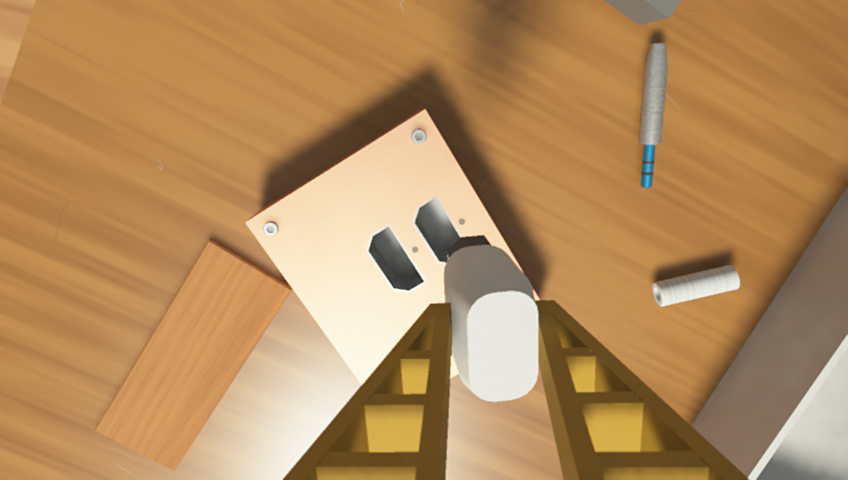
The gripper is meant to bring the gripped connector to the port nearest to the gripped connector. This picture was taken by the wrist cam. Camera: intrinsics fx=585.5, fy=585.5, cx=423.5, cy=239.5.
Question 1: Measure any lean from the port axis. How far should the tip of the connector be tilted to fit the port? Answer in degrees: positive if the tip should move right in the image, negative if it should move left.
+5.2°

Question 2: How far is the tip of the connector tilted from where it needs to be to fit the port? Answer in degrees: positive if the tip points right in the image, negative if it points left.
-5.2°

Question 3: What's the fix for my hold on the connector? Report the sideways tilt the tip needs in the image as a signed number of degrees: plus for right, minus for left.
5.2°

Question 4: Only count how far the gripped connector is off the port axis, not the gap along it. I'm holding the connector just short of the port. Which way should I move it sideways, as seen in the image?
Left.

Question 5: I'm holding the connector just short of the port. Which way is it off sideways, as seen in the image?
Right.

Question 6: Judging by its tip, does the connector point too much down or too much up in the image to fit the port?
up

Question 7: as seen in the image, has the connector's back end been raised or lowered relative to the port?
it's been lowered.

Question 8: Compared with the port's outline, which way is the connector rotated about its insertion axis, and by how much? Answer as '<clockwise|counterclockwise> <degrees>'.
clockwise 28.3

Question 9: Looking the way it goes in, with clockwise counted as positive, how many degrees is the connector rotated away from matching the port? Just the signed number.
+28.3

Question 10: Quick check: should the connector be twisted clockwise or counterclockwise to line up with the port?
counterclockwise
